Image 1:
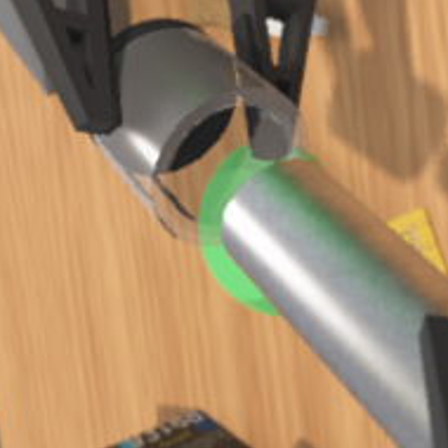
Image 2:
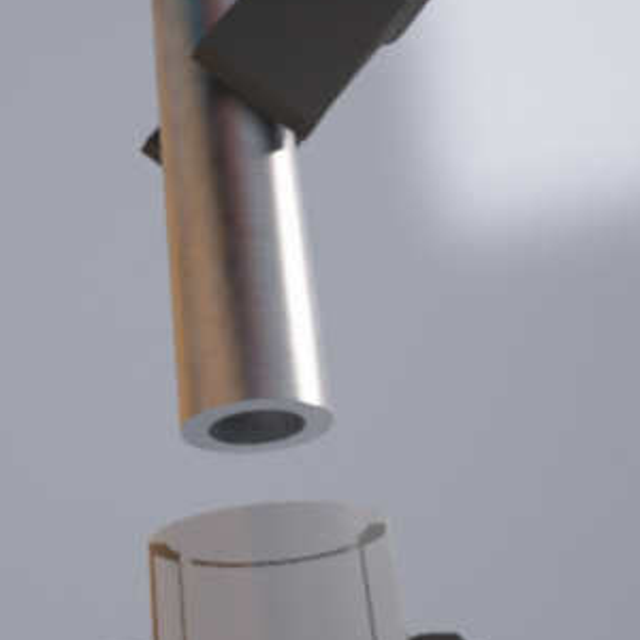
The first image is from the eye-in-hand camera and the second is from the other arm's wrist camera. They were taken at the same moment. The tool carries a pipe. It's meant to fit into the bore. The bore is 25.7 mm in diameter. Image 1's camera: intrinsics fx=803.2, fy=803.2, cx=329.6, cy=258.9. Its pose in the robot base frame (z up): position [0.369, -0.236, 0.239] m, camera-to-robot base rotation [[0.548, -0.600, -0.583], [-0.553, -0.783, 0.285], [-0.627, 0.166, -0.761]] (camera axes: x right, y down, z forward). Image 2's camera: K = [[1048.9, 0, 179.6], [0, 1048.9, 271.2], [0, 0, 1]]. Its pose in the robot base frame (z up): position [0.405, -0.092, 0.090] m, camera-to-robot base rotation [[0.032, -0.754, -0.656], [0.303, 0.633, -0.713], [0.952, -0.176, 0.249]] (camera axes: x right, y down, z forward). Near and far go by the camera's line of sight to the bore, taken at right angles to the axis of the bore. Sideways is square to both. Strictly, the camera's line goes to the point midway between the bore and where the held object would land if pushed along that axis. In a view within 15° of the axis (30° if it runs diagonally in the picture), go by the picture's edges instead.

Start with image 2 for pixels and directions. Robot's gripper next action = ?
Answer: It's lined up and straight, so slide it straight in.
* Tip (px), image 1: (278, 215)
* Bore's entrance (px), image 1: (234, 171)
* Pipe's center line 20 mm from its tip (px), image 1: (343, 279)
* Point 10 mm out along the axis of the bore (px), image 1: (261, 198)
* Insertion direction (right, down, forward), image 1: [-0.56, -0.55, 0.62]
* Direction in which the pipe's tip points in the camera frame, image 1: [-0.56, -0.55, 0.62]
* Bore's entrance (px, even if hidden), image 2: (268, 537)
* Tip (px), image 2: (256, 428)
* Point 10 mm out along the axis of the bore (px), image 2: (261, 468)
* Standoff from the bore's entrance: 16.2 mm
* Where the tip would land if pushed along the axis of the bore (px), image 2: (268, 537)
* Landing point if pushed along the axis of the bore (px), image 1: (234, 171)
